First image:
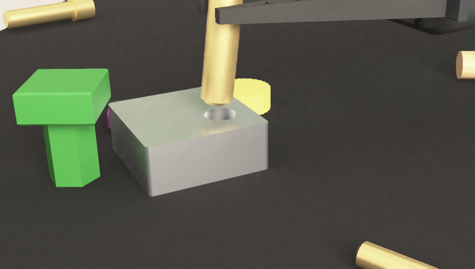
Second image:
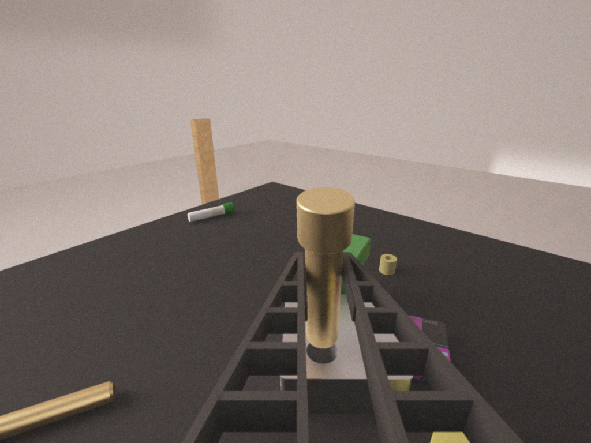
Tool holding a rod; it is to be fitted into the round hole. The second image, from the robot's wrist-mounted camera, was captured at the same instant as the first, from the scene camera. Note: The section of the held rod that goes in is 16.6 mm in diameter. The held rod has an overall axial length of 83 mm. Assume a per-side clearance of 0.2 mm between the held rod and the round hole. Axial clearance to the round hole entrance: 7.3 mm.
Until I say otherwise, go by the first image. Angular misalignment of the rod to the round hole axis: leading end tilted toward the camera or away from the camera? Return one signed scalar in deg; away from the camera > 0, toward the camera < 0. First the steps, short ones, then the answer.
If it were straight, the rod would be seen about 69° from end-on
It's seen about 71° from end-on
Its top leans 71 - 69 = 2° away from the camera, so its leading end points toward the camera
So: -2

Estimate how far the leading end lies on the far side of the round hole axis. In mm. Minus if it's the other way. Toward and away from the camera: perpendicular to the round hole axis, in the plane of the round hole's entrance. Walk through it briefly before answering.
The first image: leading end at [216, 101], round hole at [220, 114]
The second image: leading end at [322, 337], round hole at [322, 350]
Let g be the gap along the axis, d the offset away from the first image's camera, and s the offset to the right in the first image
s ≈ -1.9 mm
In the first image it looks 6.4 mm out along the axis: 0.93 g + 0.37 d = 6.4
In the second image it looks -0.3 mm across the axis (right is positive): 0.95 d - 0.31 s = -0.3
Solving: g = 7.3 mm, d = -0.9 mm
So: -0.9

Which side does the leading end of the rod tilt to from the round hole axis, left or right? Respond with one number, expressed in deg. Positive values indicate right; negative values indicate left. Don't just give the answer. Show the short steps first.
Leading end at [216, 101]
30 mm back along its center line: [221, 44]
If it were straight, that would be at [214, 44]
The difference has a component of 7.2 px right
At about 2.03 px/mm, that's 7.2 / 2.03 = 3.5 mm
Its top leans asin(3.5 / 30) = 7° that way, so its leading end points left
So: -7

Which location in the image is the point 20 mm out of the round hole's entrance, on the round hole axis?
[219, 77]

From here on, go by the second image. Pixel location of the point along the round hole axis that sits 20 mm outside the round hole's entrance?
[323, 321]

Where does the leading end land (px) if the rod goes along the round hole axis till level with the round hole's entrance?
[321, 347]

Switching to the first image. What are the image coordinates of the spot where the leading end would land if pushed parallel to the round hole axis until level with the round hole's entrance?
[216, 114]

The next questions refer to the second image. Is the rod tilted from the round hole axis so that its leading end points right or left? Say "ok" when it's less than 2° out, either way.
ok
